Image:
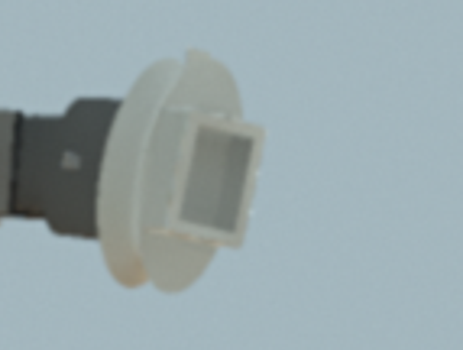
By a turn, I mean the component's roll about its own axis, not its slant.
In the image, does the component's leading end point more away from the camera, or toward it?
toward
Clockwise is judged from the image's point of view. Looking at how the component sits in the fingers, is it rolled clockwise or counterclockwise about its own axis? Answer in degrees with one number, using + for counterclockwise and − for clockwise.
-7.0
